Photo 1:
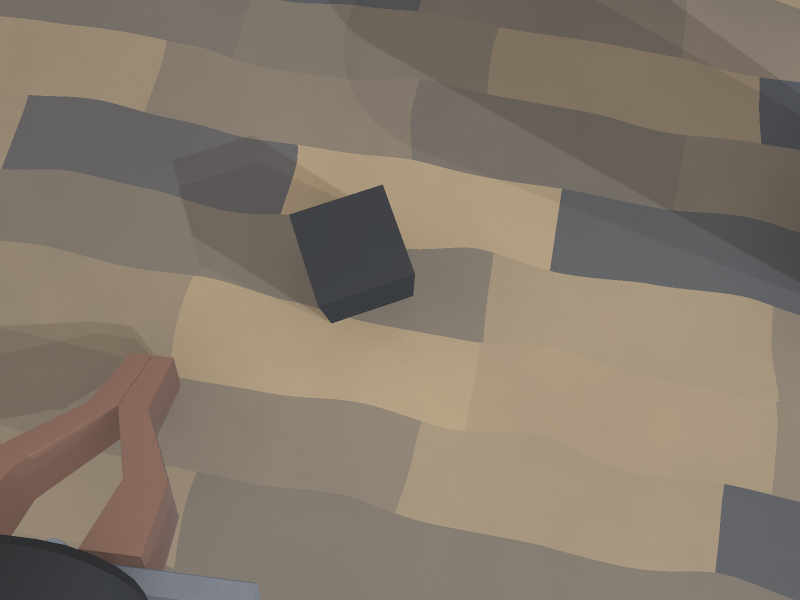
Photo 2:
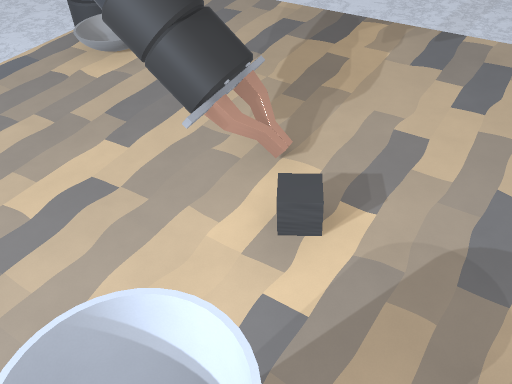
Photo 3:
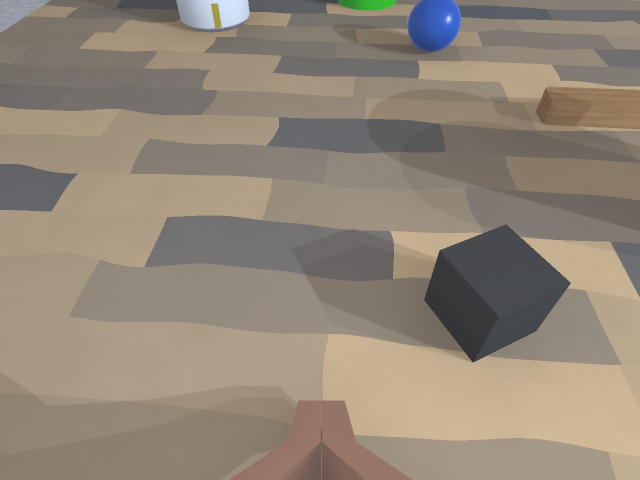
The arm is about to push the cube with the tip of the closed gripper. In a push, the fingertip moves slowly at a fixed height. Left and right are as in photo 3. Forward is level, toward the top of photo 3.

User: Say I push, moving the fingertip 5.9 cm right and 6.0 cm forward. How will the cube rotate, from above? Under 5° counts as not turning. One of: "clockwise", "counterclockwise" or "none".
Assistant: clockwise
